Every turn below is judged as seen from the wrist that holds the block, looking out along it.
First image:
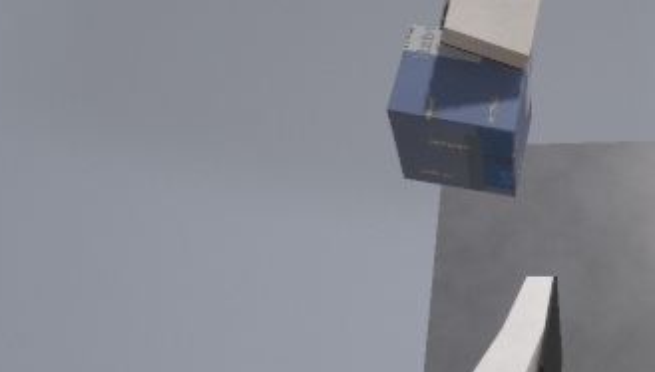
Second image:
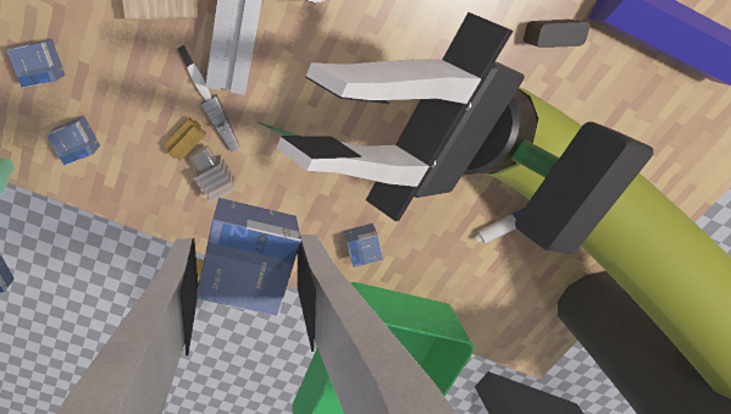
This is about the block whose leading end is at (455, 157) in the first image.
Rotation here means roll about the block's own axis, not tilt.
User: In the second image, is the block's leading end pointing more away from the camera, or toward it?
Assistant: away
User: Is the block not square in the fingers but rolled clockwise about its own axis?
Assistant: yes
